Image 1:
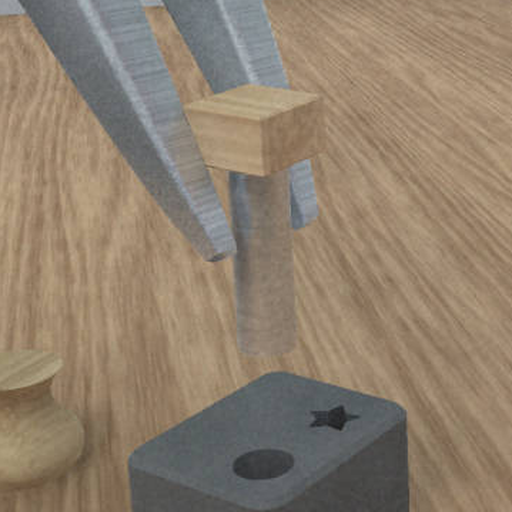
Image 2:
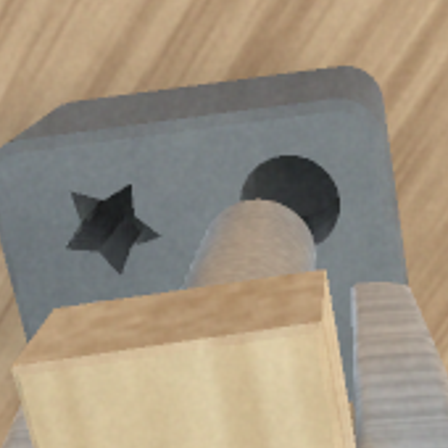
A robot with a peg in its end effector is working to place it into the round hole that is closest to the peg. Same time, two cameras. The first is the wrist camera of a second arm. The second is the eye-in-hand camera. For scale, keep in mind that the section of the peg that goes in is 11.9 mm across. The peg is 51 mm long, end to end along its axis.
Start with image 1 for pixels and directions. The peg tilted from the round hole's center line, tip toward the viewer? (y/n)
no

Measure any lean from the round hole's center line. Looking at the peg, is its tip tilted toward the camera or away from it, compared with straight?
away

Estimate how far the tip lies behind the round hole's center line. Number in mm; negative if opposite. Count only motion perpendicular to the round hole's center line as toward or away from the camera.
-0.7

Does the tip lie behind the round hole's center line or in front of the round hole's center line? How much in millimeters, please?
in front, 0.7 mm

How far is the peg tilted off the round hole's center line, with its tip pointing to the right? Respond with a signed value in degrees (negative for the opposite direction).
0

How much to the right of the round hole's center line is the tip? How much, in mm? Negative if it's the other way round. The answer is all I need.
2.1

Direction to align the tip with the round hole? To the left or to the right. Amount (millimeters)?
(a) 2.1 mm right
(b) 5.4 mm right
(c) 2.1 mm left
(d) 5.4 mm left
c
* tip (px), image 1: [267, 344]
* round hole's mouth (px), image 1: [263, 464]
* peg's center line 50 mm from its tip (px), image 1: [254, 105]
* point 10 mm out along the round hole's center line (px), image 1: [261, 419]
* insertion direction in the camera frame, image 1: [0.02, 0.98, 0.21]
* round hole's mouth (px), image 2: [290, 204]
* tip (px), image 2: [259, 254]
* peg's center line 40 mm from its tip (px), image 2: [216, 412]
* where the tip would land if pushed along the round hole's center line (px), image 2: [280, 189]
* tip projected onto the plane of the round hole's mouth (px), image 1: [273, 464]
